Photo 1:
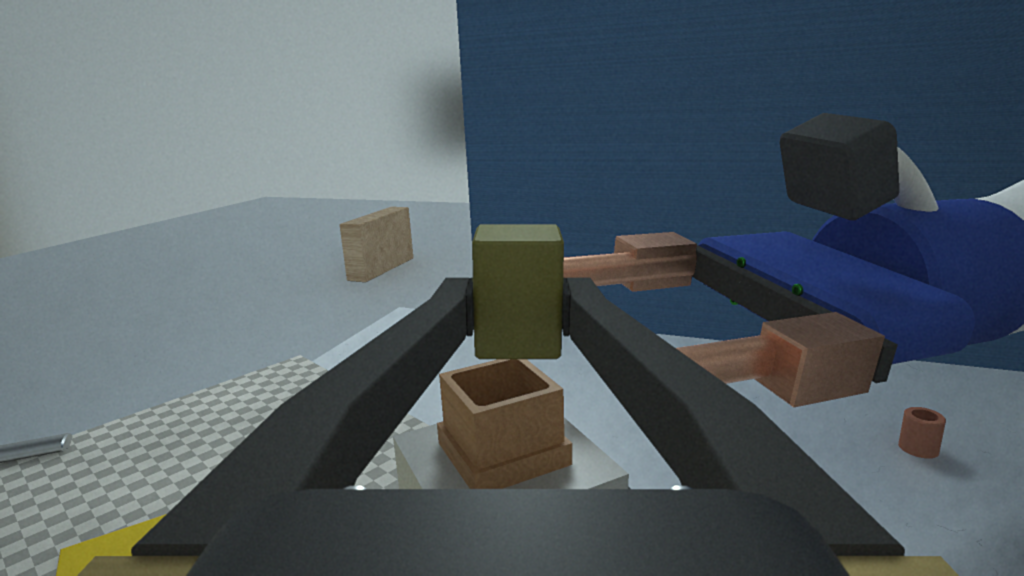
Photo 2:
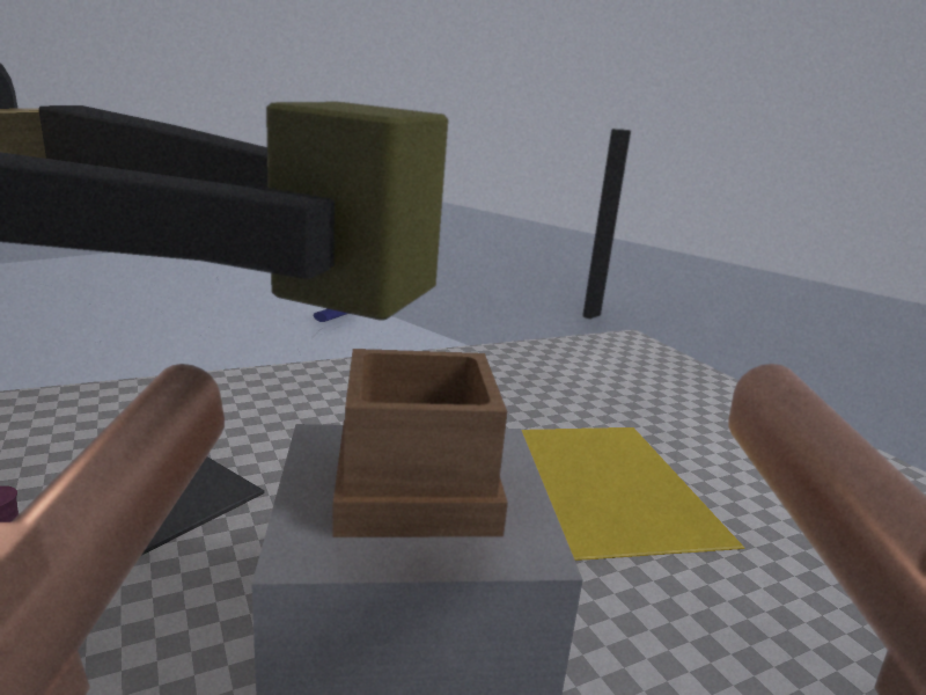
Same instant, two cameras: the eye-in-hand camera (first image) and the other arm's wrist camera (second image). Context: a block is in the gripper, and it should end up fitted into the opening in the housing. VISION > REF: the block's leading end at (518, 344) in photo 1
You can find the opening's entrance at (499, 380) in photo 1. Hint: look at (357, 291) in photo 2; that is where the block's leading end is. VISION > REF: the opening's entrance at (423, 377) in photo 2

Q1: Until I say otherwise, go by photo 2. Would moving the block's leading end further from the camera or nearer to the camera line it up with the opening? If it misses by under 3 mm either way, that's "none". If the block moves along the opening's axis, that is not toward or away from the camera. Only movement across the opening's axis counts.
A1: none
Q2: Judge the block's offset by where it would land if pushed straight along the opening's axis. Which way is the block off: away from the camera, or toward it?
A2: toward
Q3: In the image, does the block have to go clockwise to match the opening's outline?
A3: No.
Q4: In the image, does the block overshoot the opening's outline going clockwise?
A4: Yes.
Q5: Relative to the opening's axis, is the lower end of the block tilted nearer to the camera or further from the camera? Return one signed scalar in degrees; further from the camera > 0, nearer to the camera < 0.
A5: 3
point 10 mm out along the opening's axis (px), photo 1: (497, 355)
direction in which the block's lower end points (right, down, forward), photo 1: [0.00, 0.96, 0.29]
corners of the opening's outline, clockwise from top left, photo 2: (363, 352), (475, 356), (492, 405), (359, 402)
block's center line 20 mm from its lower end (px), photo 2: (360, 198)
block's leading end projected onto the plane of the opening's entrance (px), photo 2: (355, 376)
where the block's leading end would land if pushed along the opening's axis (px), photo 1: (520, 398)
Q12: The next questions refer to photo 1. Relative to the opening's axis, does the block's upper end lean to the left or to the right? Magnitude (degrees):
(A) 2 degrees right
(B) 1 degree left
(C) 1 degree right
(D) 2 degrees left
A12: A
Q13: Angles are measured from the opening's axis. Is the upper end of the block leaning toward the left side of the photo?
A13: No
